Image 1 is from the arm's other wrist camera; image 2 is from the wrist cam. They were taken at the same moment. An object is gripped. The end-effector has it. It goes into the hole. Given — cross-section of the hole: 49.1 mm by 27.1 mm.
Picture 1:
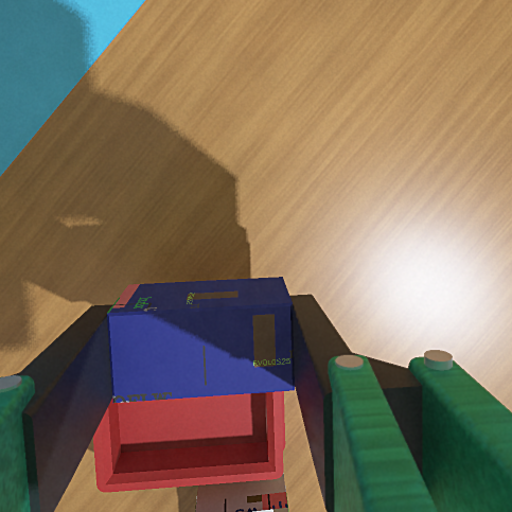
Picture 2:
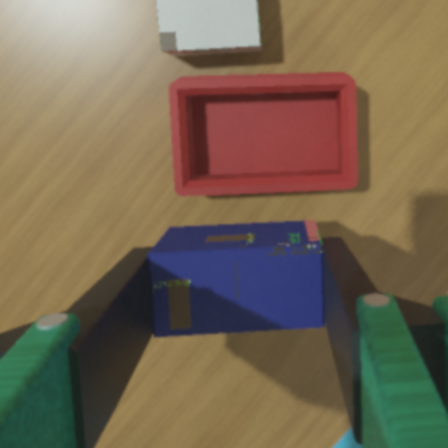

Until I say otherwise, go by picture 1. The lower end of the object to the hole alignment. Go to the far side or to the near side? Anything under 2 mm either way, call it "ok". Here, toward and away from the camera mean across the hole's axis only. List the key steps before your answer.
Leading end at (208, 317), hole at (188, 431)
Gap along the axis ≈ 4.0 mm
Pushed straight in, it lands at (209, 312)
Its miss has a component of 120.5 px to the near side
Scale that way ≈ 3.13 px/mm
Offset = 120.5 / 3.13 = 38.5 mm
So: far side

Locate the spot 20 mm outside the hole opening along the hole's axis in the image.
(181, 475)

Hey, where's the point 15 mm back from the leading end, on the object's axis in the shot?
(205, 337)

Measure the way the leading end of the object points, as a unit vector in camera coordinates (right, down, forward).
[-0.08, -0.10, 0.99]

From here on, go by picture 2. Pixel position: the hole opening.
(265, 136)

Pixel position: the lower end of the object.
(244, 257)

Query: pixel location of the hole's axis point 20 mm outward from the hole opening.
(264, 142)

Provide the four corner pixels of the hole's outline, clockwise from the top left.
(183, 95), (341, 90), (343, 175), (188, 181)

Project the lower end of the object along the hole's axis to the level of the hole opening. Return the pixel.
(245, 253)
